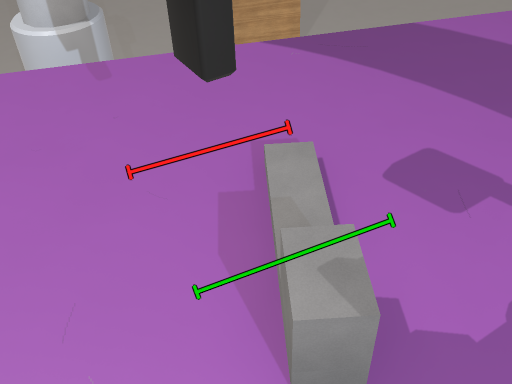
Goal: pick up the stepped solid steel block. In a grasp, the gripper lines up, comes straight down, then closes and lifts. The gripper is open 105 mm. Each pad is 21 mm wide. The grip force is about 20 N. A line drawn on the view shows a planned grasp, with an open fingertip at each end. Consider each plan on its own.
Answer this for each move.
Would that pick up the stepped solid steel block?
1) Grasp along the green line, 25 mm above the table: No
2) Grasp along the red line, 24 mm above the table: No
